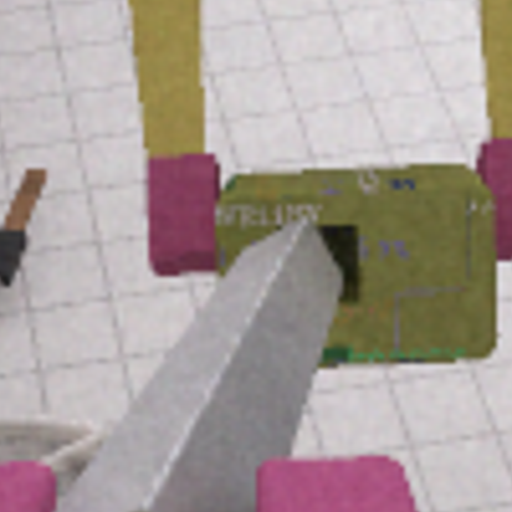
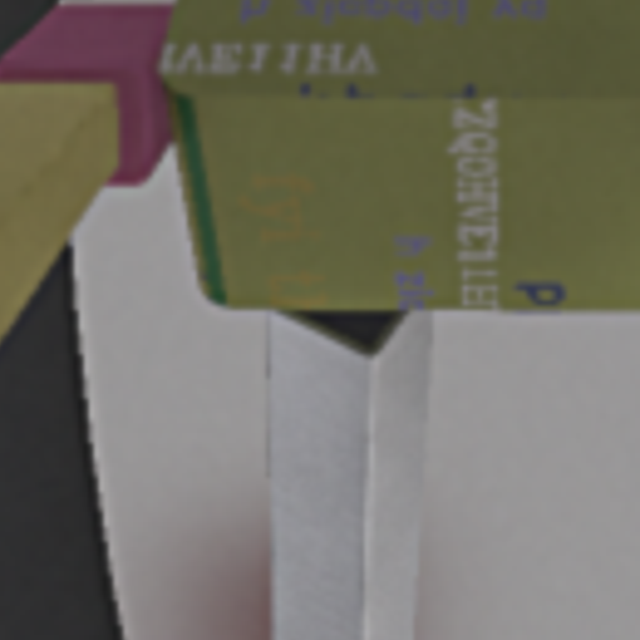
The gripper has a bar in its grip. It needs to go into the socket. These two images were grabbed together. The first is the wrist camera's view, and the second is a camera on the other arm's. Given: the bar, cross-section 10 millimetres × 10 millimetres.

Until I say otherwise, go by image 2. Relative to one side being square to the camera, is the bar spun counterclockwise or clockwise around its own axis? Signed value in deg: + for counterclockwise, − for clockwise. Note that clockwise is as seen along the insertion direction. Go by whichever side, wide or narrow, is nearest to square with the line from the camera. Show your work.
Across its leading end, its midline runs from (297, 261) to (407, 314)
Square to the camera, that would run from (286, 287) to (416, 287)
So it's rolled about 31° counterclockwise
So: +31
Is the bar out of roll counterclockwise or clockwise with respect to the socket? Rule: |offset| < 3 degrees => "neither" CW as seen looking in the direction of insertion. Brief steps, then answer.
Across its leading end, its midline runs from (297, 261) to (407, 314)
Matched to the socket, that would run from (287, 284) to (416, 290)
So it's rolled about 27° counterclockwise
So: counterclockwise
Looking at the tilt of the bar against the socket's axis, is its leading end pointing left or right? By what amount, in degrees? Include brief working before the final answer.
Leading end at (352, 287)
50 mm back along its center line: (345, 627)
If it were straight, that would be at (384, 625)
The difference has a component of 39.7 px left
At about 10.7 px/mm, that's 39.7 / 10.7 = 3.7 mm
Its tail end leans asin(3.7 / 50) = 4° that way, so its leading end points right
So: right, 4 degrees
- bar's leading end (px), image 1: (292, 267)
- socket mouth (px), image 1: (319, 266)
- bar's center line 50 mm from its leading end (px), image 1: (255, 341)
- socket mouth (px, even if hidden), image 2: (392, 204)
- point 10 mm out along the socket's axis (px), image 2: (398, 289)
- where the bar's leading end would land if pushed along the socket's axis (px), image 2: (345, 217)
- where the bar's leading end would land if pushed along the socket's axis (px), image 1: (292, 258)
